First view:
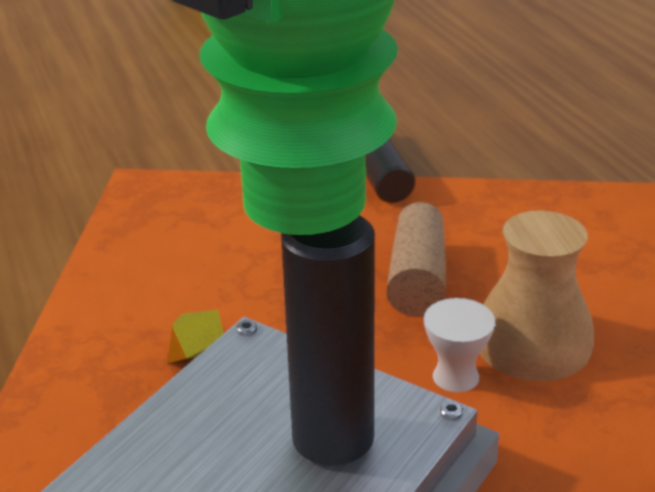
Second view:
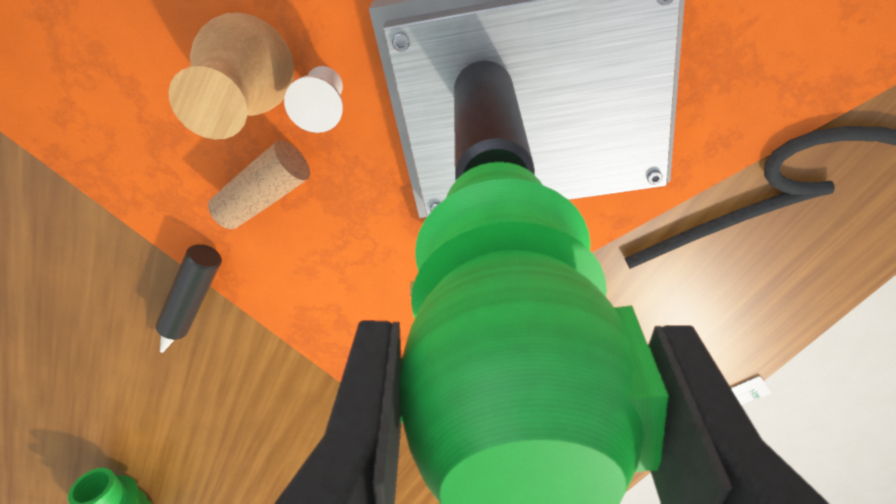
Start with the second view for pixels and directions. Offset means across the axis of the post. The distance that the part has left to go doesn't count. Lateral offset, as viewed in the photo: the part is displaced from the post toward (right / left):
Left
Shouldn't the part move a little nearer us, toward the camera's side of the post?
Yes
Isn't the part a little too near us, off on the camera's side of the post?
No
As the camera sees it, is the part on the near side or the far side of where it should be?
the far side
